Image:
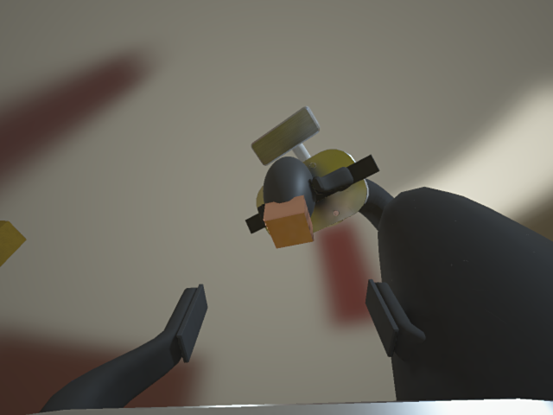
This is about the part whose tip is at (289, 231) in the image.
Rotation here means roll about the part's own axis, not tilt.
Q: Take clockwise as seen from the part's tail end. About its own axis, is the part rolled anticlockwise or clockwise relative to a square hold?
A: anticlockwise
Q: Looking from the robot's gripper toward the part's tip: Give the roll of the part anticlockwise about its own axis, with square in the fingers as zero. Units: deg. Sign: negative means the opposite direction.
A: +17
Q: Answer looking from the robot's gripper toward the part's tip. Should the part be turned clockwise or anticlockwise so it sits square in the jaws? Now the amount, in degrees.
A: clockwise, 17°
